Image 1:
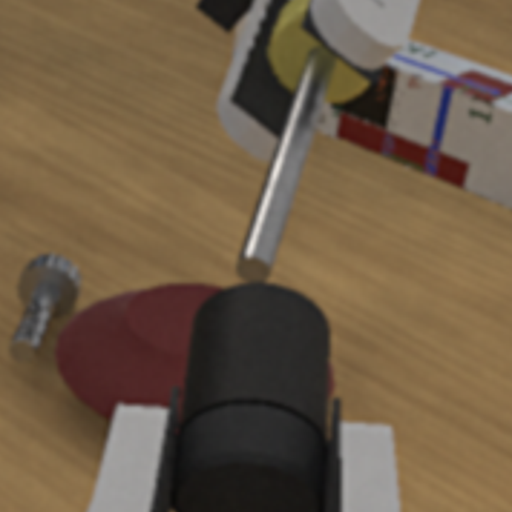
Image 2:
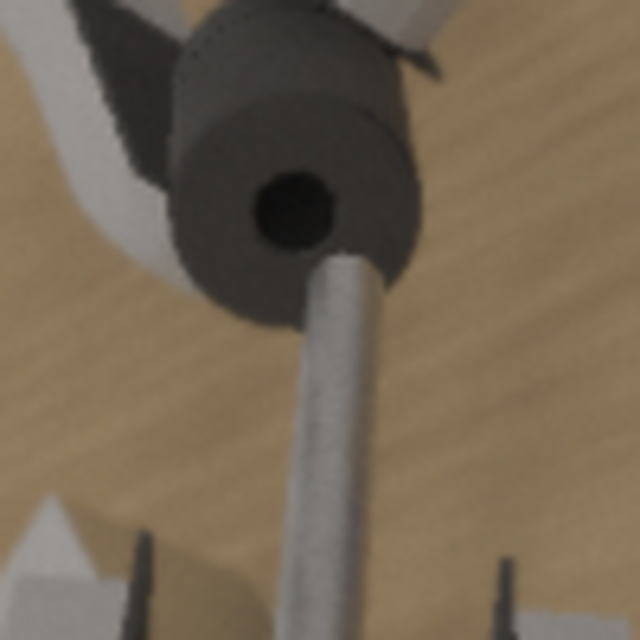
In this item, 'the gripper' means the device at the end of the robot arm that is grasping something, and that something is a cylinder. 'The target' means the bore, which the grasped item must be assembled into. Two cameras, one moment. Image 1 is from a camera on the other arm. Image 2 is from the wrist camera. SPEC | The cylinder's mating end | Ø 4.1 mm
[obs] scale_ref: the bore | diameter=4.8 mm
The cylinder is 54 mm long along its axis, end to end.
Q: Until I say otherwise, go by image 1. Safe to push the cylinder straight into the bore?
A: No. Swing the cylinder's rear end 8° left, pivoting on its tip. Move the cylinder 1.4 mm right and 2.0 mm towards the camera. Then push it straight in.
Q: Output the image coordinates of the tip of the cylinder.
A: (253, 270)
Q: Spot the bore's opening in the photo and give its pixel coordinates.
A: (261, 330)
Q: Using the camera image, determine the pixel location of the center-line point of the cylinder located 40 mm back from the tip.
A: (313, 84)
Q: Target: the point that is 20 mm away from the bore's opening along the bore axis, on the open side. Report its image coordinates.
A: (270, 212)
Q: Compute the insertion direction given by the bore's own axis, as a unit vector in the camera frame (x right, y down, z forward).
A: [-0.05, 0.68, -0.73]
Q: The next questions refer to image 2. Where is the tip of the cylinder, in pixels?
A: (345, 288)
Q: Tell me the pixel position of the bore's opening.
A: (295, 214)
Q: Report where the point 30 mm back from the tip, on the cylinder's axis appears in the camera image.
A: (322, 598)
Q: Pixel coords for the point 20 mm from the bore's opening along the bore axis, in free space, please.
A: (303, 343)
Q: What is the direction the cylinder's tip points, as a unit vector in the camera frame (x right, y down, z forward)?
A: [0.05, -0.54, 0.84]
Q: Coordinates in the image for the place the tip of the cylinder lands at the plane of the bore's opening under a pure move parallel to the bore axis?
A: (338, 215)
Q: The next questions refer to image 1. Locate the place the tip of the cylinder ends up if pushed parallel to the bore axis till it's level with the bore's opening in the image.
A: (246, 343)
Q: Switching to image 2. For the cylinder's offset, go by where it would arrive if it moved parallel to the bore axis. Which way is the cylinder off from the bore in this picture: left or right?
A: right
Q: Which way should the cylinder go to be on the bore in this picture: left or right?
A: left
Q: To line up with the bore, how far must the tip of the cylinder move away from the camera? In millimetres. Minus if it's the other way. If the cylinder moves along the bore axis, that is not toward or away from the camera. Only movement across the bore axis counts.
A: -0.3
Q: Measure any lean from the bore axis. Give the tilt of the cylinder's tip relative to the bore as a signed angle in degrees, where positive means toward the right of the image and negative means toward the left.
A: +4°
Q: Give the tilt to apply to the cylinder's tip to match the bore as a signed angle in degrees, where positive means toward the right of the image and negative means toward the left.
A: -4°
